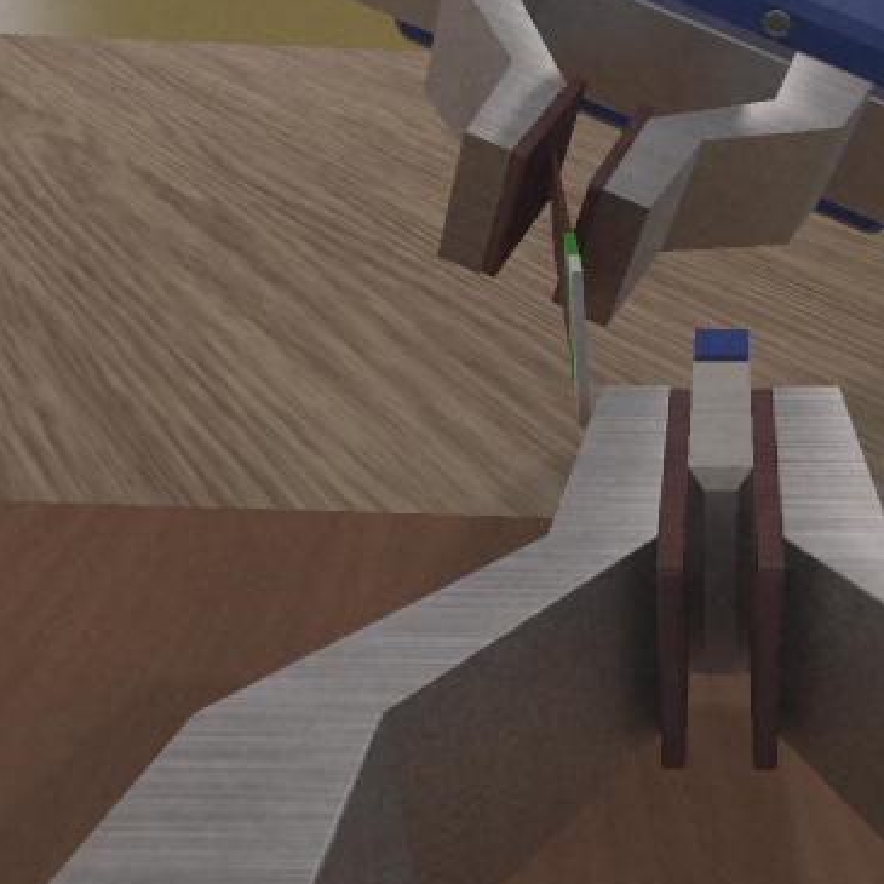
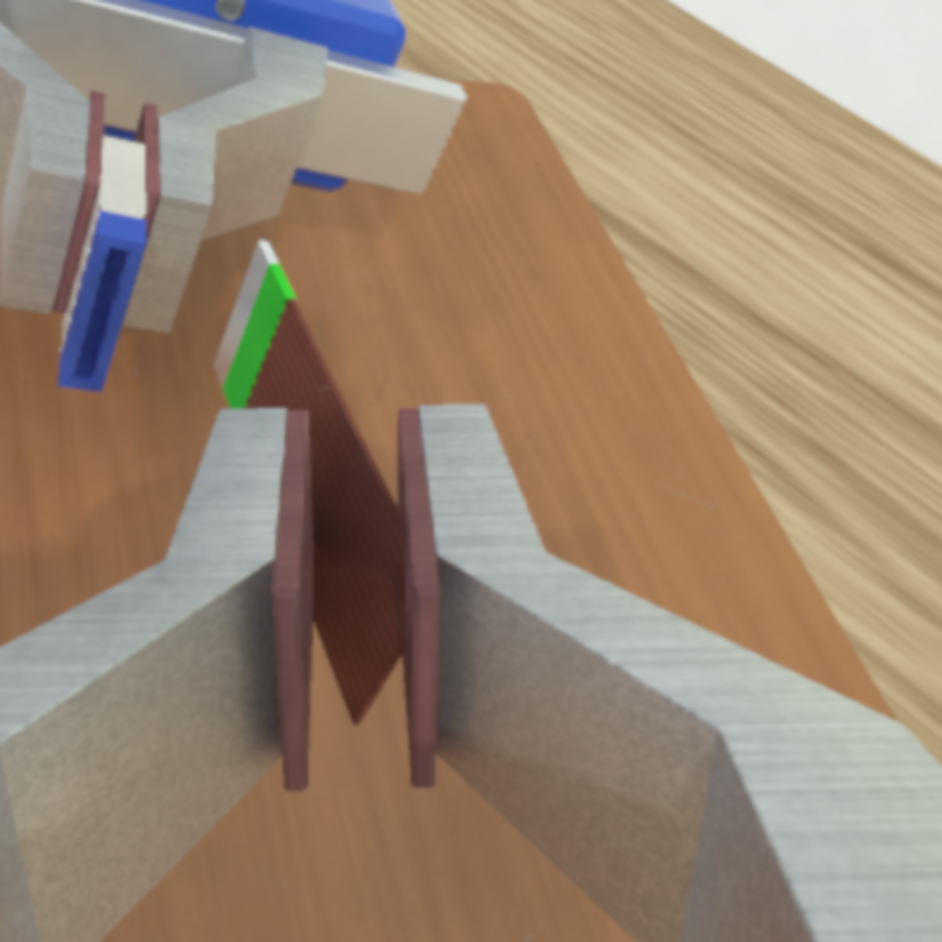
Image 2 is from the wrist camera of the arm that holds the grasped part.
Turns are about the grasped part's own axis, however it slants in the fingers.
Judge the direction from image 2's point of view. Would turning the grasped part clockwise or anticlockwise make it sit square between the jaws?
anticlockwise
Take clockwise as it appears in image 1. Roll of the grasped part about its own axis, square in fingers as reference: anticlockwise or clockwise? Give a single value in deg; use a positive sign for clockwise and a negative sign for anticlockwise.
-22
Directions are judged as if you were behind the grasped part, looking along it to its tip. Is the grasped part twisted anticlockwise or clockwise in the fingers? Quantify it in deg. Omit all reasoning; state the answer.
22° clockwise
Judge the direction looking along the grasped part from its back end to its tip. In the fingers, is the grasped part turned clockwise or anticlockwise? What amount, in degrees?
22° clockwise
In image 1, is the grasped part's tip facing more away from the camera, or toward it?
toward
